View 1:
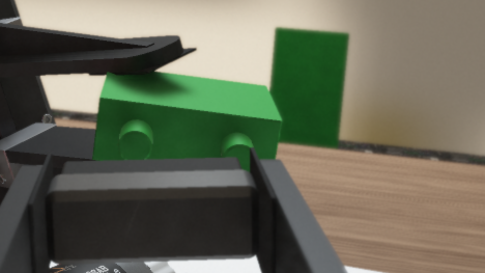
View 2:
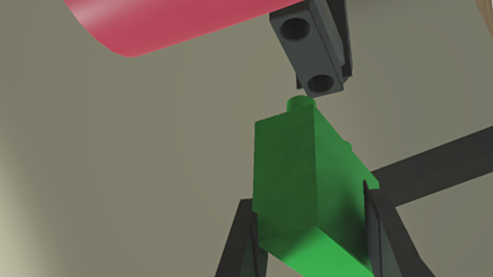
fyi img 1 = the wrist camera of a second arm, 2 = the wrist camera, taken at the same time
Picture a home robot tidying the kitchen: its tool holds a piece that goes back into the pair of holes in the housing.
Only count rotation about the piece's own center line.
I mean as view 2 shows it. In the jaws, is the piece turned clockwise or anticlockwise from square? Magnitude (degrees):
anticlockwise, 24°
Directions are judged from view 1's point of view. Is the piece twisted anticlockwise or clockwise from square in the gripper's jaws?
clockwise
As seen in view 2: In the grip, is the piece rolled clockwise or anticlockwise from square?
anticlockwise
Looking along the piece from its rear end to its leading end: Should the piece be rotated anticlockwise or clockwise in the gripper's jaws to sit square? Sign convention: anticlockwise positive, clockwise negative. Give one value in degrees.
-24
